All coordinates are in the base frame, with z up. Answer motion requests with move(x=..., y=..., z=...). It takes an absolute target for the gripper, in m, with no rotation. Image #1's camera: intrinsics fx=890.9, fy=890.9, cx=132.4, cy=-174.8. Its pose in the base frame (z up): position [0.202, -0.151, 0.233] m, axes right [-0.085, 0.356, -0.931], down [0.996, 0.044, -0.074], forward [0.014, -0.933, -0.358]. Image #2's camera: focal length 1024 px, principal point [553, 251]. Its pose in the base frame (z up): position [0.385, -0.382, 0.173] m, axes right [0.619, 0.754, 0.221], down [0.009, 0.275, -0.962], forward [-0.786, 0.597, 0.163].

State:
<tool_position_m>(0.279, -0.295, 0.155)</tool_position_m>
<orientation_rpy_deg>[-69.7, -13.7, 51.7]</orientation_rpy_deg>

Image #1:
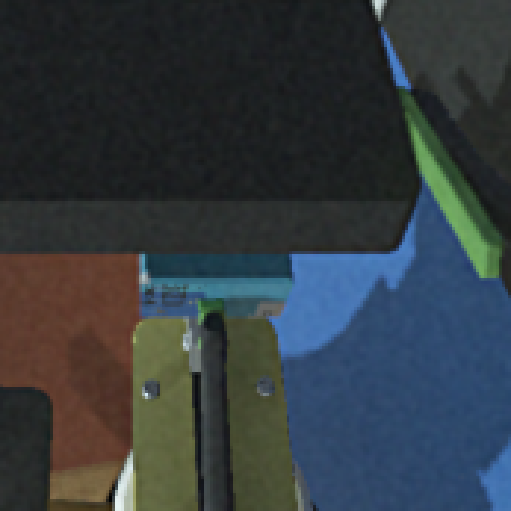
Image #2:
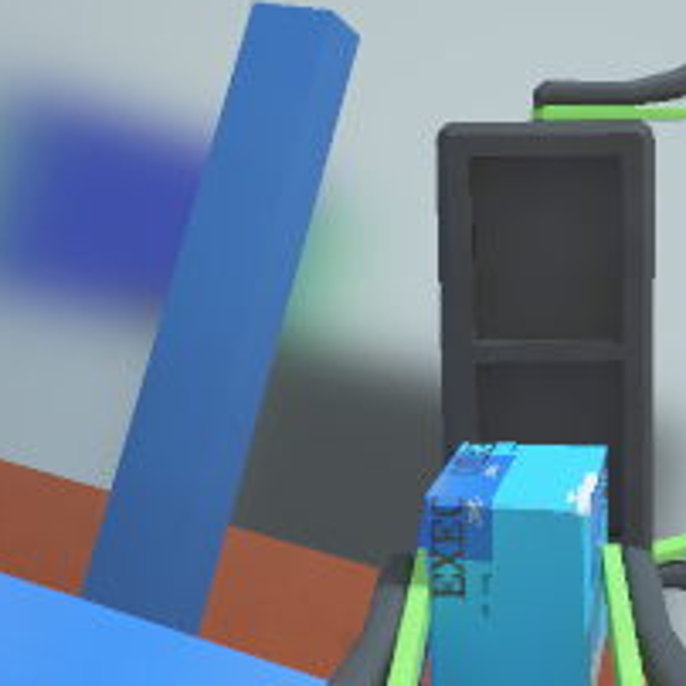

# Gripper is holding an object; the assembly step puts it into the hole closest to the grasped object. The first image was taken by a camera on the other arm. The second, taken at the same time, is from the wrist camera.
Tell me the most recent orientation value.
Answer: [-69.7, -13.7, 51.7]
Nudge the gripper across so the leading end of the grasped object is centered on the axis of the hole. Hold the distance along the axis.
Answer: move(x=0.281, y=-0.294, z=0.158)
